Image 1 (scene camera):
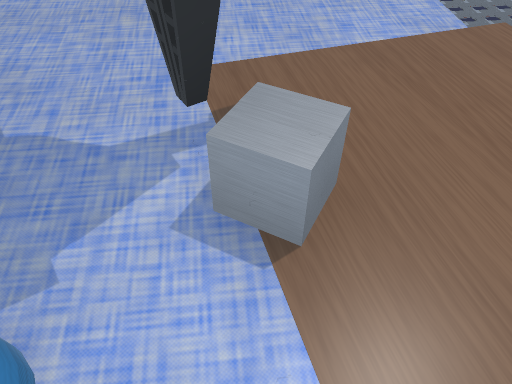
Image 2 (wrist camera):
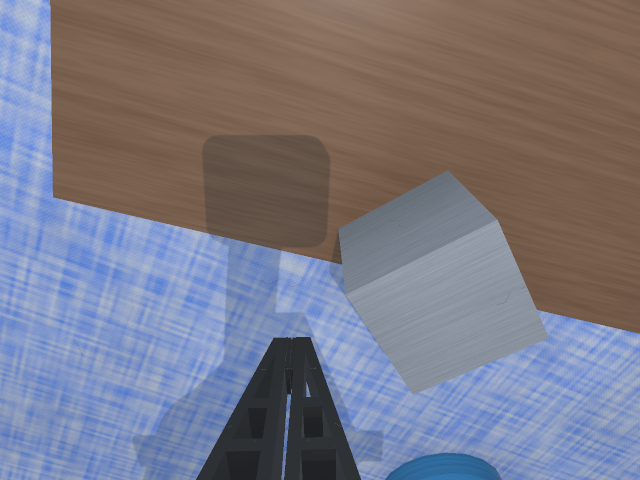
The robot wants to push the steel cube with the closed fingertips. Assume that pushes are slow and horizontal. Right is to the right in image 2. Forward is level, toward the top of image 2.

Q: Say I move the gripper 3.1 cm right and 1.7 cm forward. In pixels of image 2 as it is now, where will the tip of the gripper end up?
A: (392, 304)

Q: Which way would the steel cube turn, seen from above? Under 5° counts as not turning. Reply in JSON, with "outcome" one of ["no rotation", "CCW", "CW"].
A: {"outcome": "CW"}

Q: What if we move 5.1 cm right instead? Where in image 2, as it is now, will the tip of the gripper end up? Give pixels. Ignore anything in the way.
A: (450, 349)

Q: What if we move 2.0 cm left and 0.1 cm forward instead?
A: (229, 346)

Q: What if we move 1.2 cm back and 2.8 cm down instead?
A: (297, 326)
